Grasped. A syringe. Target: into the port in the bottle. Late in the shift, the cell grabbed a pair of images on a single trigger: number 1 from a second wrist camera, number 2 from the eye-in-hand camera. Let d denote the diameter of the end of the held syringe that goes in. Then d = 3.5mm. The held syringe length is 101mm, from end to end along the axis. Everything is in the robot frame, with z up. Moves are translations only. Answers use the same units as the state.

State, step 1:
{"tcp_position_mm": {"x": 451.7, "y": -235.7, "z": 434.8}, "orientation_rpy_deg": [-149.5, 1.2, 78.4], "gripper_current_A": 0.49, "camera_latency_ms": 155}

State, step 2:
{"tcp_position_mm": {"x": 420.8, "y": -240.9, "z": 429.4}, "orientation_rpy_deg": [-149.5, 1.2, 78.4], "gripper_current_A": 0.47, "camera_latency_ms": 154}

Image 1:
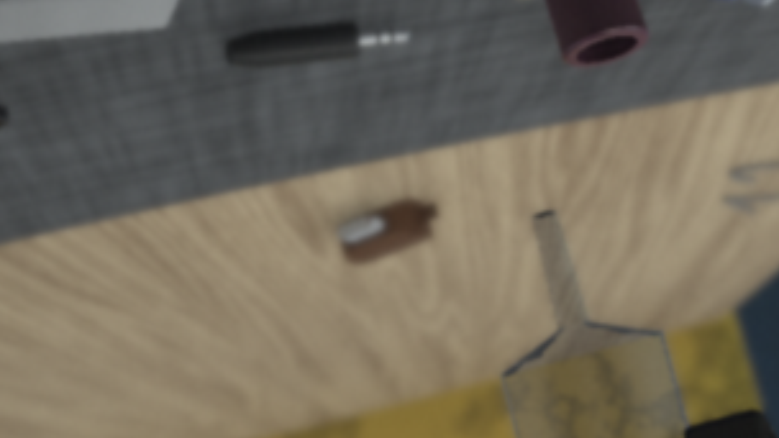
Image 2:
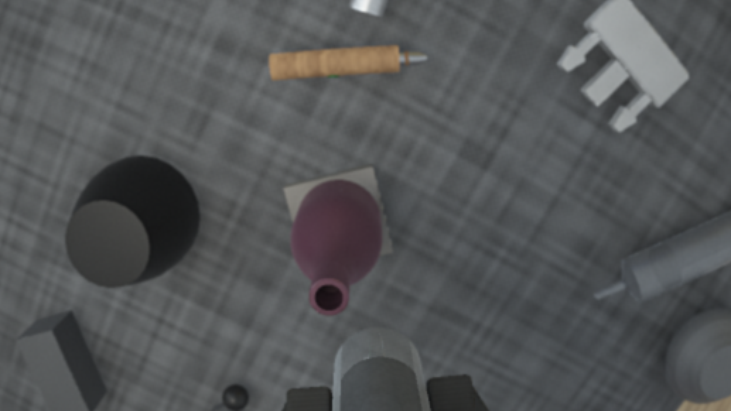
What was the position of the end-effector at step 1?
{"x": 451.7, "y": -235.7, "z": 434.8}
